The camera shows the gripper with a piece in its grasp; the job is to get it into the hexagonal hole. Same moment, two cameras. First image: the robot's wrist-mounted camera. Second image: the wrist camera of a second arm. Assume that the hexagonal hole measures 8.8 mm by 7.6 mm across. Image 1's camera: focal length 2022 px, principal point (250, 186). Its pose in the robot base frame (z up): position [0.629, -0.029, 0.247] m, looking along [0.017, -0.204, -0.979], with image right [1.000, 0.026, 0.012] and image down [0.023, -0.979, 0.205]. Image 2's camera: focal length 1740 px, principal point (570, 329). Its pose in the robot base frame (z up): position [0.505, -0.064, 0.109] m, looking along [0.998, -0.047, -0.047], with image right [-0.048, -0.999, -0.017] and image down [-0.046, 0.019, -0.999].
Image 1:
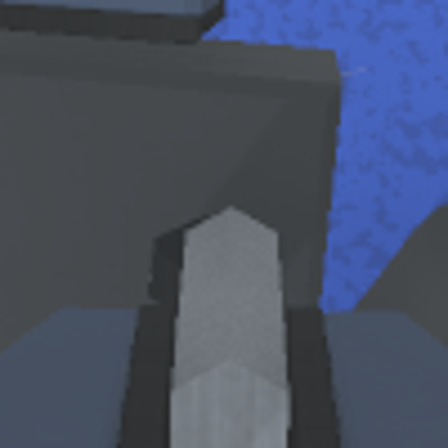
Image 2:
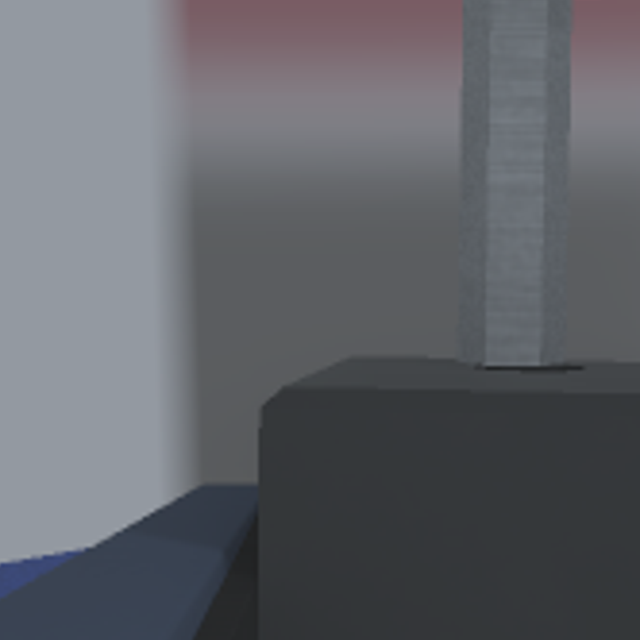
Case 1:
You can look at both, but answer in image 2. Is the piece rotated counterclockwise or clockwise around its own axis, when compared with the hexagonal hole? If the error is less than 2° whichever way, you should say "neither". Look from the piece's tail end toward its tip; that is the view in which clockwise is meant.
Counterclockwise
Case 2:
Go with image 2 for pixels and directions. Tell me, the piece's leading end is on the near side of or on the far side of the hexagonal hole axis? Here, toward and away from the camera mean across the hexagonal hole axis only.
Far side
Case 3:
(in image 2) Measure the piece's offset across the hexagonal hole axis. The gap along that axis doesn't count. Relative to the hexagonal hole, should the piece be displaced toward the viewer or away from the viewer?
Toward the viewer
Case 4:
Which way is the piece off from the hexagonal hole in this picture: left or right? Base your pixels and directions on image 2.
left
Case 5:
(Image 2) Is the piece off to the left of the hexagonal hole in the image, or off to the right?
It's off to the left.
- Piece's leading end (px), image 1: (231, 257)
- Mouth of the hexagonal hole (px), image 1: (200, 271)
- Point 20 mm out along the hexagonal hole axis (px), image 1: (194, 358)
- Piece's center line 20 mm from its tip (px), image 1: (230, 341)
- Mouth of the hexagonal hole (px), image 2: (529, 367)
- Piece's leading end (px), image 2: (511, 362)
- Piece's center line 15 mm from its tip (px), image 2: (515, 154)
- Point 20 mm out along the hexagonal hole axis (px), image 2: (534, 83)
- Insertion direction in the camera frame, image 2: [-0.02, 1.00, 0.05]
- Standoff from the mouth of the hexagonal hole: 0 mm
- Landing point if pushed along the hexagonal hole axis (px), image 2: (511, 364)
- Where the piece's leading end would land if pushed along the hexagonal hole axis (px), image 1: (231, 256)
